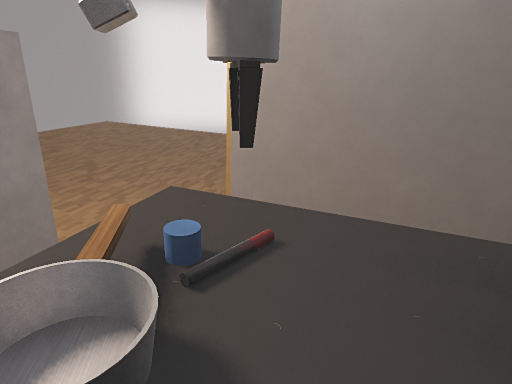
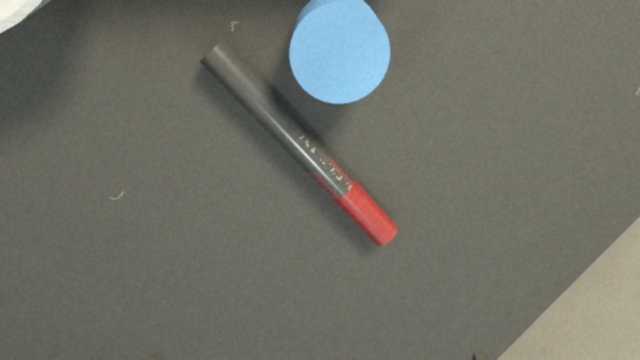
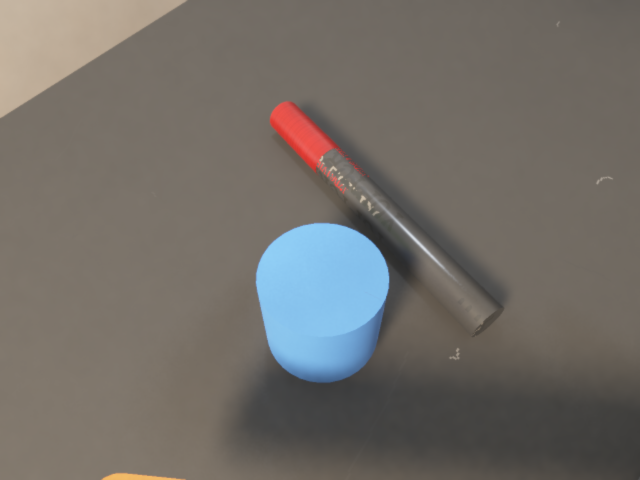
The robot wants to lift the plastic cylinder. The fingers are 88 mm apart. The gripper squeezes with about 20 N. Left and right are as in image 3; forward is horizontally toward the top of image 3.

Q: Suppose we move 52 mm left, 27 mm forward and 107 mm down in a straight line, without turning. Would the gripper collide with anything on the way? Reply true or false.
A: false
